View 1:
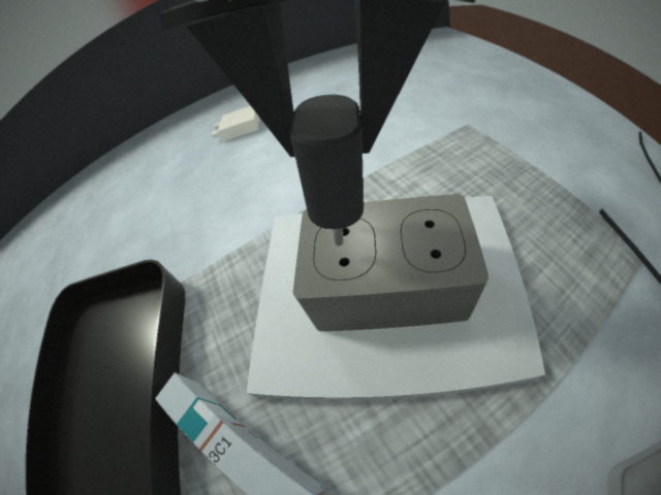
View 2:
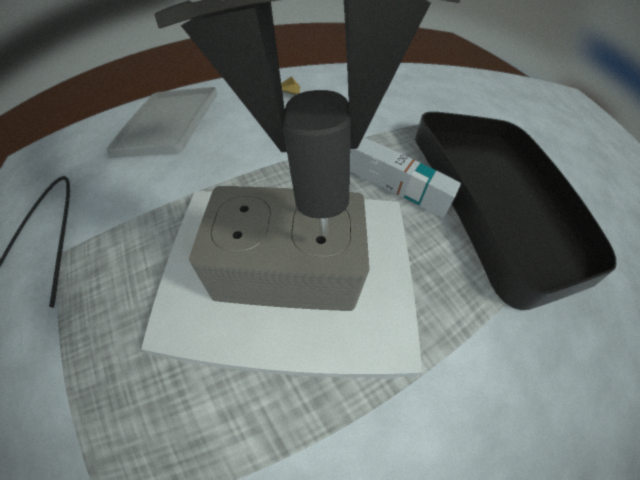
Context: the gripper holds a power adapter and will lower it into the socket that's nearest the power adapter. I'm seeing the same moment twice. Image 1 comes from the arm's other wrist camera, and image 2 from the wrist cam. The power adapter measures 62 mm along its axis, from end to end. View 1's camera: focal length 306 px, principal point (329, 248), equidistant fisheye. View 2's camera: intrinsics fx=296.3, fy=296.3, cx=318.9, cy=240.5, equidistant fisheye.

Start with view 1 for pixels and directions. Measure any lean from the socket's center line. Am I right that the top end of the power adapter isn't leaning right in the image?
No
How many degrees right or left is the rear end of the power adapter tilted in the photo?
6° right.
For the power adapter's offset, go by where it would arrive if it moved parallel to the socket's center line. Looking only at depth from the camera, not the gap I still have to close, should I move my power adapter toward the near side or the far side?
Toward the near side.
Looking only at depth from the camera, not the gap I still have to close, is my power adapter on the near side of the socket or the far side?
It's on the far side.
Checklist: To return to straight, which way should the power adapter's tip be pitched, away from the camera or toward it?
The tip should be pitched 2° toward the camera.
